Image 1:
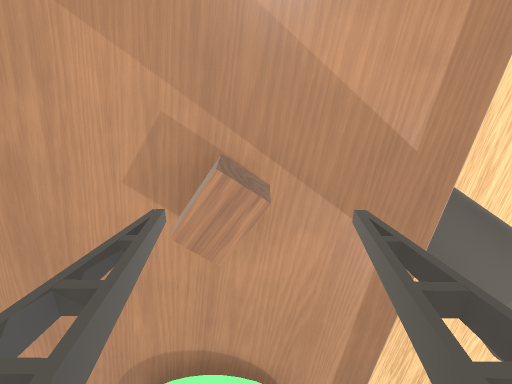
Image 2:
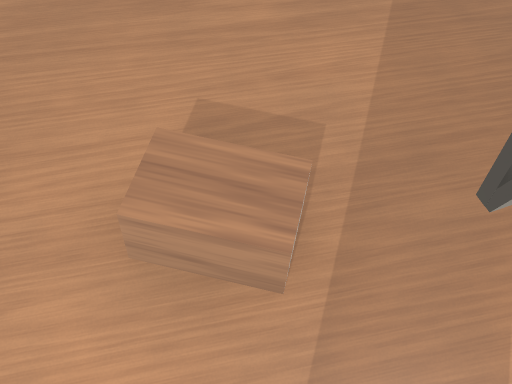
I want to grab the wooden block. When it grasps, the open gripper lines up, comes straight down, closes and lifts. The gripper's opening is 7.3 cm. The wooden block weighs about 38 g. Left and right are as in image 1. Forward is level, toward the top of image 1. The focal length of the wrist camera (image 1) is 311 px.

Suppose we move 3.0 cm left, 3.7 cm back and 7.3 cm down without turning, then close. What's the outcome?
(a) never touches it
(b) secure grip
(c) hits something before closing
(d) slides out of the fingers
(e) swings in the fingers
b

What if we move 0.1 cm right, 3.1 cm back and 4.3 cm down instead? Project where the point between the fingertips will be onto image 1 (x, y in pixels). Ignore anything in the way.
(261, 227)

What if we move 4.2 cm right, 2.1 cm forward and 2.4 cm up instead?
(405, 193)

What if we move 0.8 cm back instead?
(258, 232)

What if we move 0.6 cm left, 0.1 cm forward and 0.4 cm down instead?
(245, 208)
